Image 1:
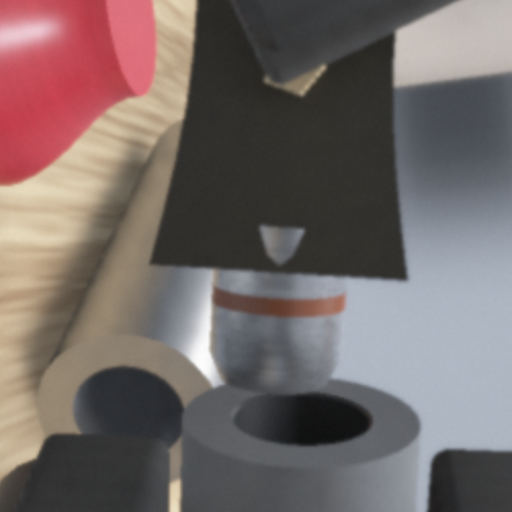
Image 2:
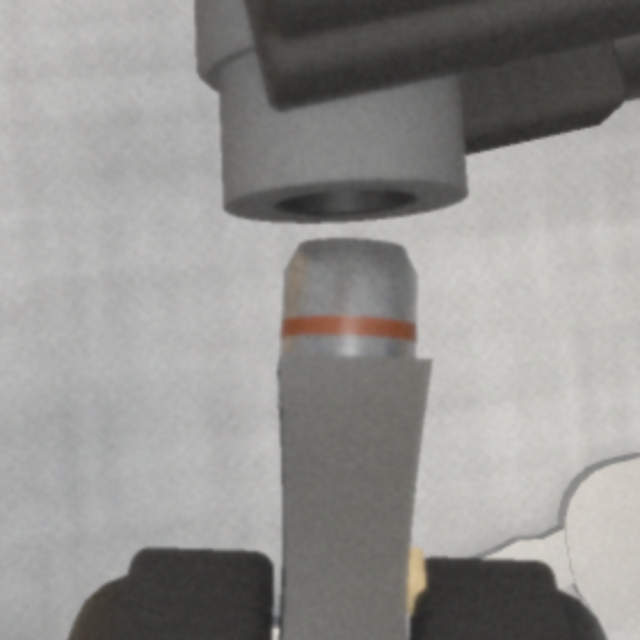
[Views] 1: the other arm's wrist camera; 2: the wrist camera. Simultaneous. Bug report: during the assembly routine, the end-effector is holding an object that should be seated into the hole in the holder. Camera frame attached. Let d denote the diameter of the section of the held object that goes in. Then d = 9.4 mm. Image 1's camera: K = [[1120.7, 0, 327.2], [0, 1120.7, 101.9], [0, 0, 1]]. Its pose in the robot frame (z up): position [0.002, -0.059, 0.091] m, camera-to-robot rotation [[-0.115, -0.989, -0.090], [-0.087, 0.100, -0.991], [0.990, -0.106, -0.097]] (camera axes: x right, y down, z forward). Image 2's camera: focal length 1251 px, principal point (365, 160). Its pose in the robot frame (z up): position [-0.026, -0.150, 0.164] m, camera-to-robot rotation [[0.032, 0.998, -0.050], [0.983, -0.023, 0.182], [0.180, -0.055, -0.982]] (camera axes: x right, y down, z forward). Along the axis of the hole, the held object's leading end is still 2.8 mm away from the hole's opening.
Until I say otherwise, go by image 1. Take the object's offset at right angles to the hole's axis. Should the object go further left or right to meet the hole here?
right
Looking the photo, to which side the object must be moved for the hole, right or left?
Right
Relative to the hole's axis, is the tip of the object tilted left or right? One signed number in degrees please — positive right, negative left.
-1
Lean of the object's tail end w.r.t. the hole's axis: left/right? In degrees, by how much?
right, 1°
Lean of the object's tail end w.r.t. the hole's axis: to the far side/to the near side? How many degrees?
far side, 5°
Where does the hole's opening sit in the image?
(301, 416)
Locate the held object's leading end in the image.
(273, 379)
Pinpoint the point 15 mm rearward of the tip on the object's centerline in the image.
(287, 167)
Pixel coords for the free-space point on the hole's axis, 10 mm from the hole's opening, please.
(307, 279)
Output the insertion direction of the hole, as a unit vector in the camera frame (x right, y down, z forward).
[-0.04, 0.99, 0.10]
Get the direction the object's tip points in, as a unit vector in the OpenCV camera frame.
[-0.07, 1.00, 0.01]
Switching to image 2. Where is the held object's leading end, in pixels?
(352, 247)
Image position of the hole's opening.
(346, 203)
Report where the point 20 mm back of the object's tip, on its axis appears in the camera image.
(341, 543)
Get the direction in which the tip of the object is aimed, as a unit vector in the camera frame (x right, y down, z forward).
[0.03, -0.97, 0.24]
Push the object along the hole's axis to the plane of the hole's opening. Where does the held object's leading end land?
(349, 208)
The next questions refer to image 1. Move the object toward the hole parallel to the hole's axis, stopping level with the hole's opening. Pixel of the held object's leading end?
(271, 417)
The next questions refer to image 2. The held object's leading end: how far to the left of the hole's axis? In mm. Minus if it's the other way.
0
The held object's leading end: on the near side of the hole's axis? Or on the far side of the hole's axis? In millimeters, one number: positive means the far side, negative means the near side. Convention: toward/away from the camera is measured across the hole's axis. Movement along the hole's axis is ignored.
+2
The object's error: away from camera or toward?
Away from the camera.
